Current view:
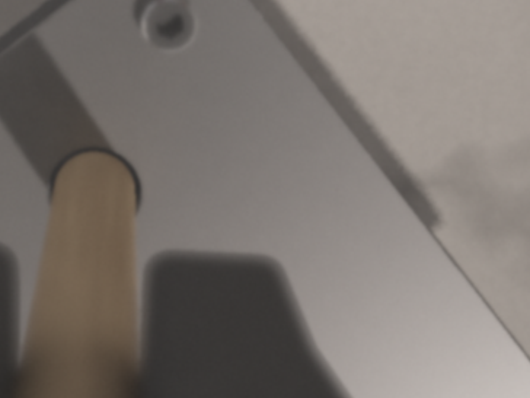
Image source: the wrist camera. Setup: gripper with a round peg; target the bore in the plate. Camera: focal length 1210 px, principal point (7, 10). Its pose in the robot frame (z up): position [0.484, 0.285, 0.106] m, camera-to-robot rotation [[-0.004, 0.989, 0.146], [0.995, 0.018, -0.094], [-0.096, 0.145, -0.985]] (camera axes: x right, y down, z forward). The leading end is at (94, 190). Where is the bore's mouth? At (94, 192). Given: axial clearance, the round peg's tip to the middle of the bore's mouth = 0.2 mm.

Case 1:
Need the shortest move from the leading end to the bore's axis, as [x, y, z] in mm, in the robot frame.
[0.2, 0.0, 0.0]
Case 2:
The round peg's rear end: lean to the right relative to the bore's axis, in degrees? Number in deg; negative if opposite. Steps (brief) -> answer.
Leading end at (94, 190)
30 mm back along its center line: (79, 366)
If it were straight, that would be at (79, 366)
The difference has a component of 0.0 px to the left
At about 20.16 px/mm, that's 0.0 / 20.16 = 0.0 mm
Its rear end leans asin(0.0 / 30) = 0° that way
Final answer: 0
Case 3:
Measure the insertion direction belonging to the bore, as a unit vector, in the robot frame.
[0.00, 0.00, -1.00]
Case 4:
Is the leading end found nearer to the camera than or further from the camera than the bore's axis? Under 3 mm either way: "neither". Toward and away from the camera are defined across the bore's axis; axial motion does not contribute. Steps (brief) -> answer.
Leading end at (94, 190), bore at (94, 192)
Gap along the axis ≈ 0.2 mm
Pushed straight in, it lands at (94, 190)
Its miss has a component of 2.6 px nearer to the camera
Scale that way ≈ 13.02 px/mm
Offset = 2.6 / 13.02 = 0.2 mm
Final answer: neither
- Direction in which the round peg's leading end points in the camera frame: [0.10, -0.14, 0.98]
